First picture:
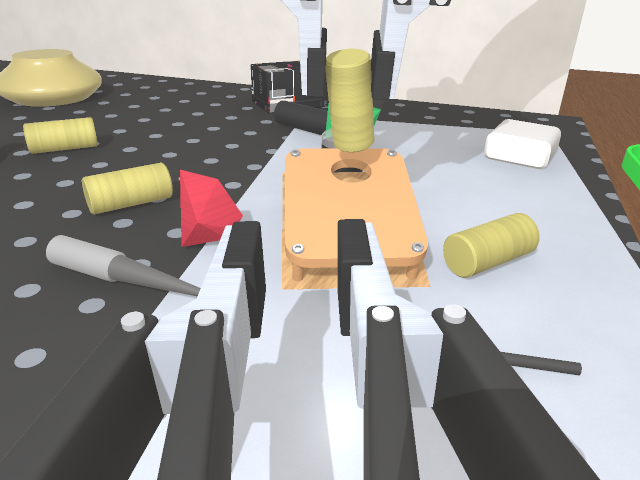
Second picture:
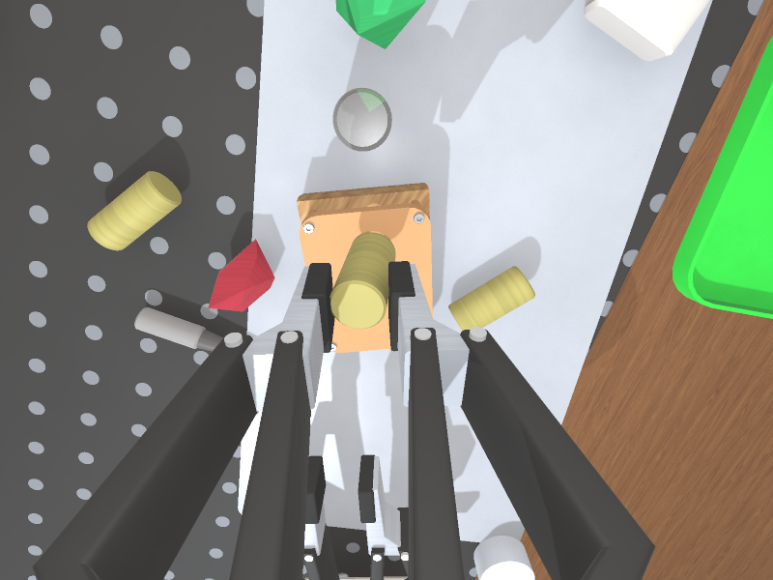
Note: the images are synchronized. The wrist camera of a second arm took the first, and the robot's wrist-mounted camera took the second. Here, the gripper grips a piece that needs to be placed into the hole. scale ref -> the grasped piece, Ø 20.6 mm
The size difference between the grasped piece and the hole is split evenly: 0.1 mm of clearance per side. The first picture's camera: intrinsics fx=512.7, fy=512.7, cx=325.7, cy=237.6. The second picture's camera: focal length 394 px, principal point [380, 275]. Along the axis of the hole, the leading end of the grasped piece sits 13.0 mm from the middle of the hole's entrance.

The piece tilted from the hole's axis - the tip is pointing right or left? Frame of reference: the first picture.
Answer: right
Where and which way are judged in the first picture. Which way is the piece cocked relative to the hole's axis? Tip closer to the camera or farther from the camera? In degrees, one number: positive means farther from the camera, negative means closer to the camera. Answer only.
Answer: -1.4
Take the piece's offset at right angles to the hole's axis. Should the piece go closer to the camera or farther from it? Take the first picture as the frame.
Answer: Closer
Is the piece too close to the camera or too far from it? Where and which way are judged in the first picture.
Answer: Too far
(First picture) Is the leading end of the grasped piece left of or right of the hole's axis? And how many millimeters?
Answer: right, 0.1 mm
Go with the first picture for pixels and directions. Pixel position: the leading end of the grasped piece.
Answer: [353, 142]
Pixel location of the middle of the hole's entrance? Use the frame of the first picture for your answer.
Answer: [351, 170]
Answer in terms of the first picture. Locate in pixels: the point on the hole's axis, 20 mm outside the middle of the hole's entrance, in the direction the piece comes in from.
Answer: [354, 136]
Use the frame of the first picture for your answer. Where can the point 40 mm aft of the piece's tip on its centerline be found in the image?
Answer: [347, 64]
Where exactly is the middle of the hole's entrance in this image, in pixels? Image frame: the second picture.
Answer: [372, 250]
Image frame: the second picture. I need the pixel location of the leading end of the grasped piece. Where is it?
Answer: [373, 252]
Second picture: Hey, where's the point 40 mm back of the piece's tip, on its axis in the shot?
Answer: [358, 301]
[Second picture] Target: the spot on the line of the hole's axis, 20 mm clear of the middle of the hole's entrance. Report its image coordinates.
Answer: [372, 271]
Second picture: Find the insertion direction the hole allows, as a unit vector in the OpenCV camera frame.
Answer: [-0.03, -0.52, 0.85]
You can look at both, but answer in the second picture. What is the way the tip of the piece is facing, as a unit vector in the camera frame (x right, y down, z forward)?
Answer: [0.11, -0.49, 0.87]
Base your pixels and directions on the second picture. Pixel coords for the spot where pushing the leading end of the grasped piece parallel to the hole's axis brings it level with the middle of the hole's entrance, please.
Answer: [372, 240]
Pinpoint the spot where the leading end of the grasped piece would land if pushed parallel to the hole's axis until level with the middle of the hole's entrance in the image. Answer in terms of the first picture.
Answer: [352, 164]
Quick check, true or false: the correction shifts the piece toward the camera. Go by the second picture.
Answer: False
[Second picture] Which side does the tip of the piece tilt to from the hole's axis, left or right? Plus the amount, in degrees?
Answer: right, 8.0°
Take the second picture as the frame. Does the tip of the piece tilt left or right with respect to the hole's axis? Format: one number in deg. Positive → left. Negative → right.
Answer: -8.0
